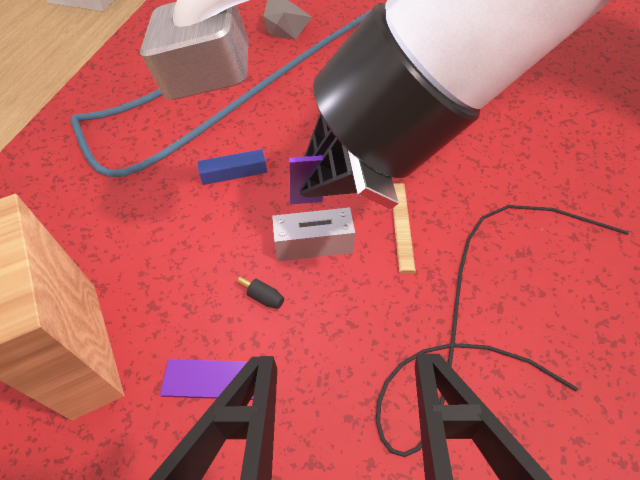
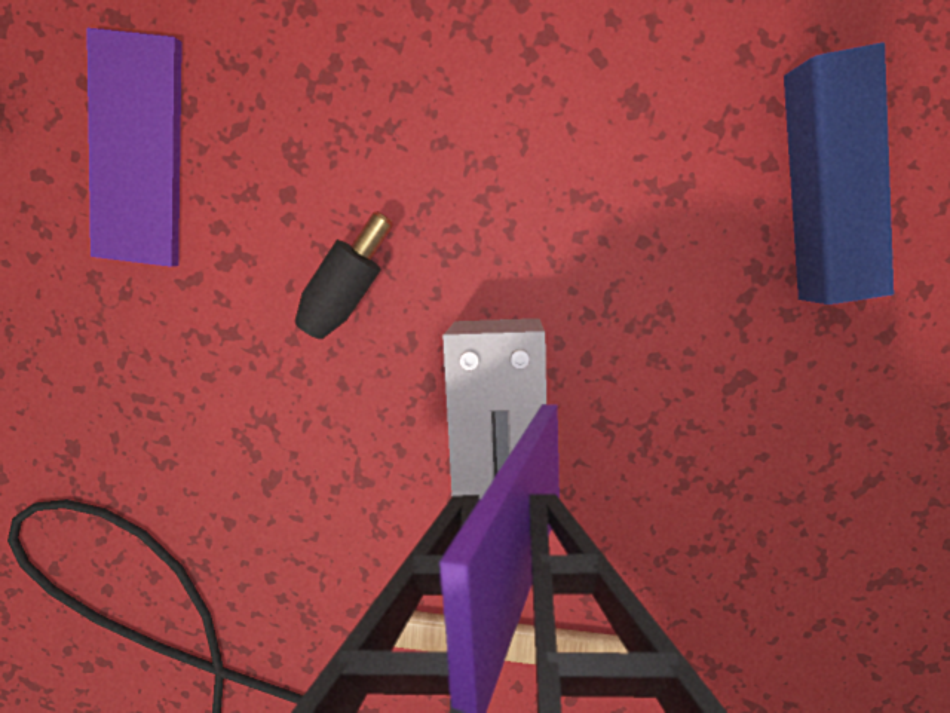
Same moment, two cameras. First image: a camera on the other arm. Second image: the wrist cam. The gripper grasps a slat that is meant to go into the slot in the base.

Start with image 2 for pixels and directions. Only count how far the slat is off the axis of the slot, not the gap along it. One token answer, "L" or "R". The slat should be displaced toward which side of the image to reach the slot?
L

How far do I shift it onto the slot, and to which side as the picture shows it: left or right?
10 mm to the left

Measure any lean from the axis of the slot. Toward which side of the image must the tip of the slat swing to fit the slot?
Left

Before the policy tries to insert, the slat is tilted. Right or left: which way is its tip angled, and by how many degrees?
Right, 15 degrees

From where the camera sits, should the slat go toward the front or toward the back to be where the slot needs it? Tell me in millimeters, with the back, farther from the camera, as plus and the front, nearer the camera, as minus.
+5 mm

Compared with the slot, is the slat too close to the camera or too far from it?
Too close

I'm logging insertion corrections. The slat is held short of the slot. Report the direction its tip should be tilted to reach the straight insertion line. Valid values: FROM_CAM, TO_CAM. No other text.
FROM_CAM

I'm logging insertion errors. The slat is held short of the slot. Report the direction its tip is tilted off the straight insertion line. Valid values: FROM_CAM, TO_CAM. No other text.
TO_CAM

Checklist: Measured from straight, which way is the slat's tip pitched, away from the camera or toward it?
The tip is pitched 2° toward the camera.
